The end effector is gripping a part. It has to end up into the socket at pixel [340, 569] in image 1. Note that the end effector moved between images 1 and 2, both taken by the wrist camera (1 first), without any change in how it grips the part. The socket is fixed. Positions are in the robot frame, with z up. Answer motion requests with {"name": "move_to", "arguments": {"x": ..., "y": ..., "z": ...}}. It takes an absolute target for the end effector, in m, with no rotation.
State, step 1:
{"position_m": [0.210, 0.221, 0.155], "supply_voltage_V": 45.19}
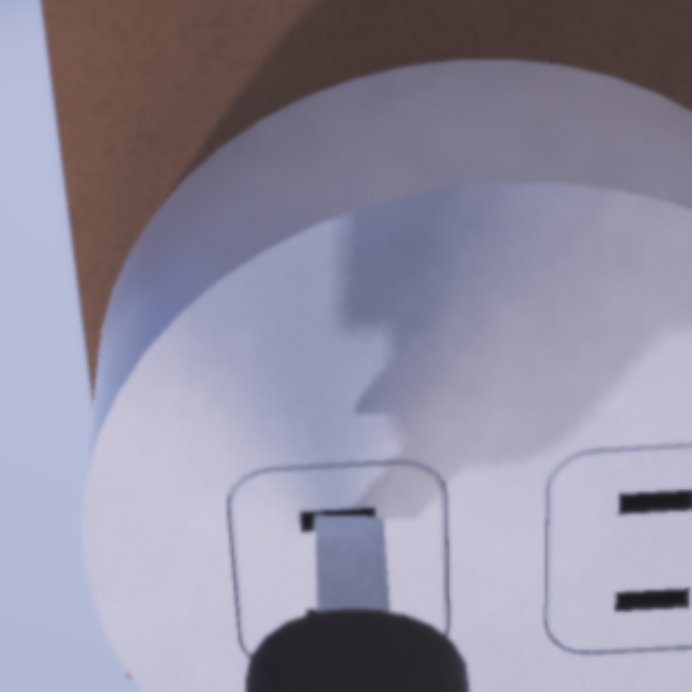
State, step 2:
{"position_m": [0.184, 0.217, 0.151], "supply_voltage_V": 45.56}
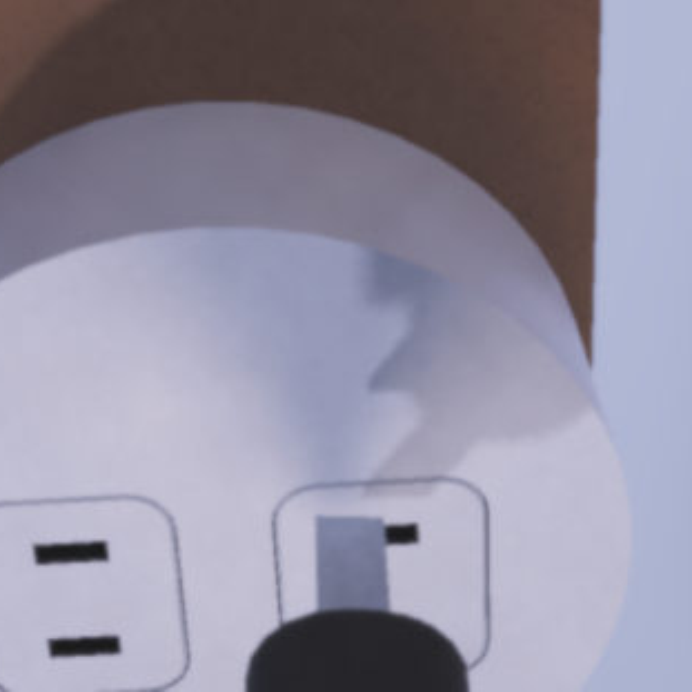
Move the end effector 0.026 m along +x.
{"name": "move_to", "arguments": {"x": 0.210, "y": 0.217, "z": 0.151}}

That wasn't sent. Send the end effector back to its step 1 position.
{"name": "move_to", "arguments": {"x": 0.210, "y": 0.221, "z": 0.155}}
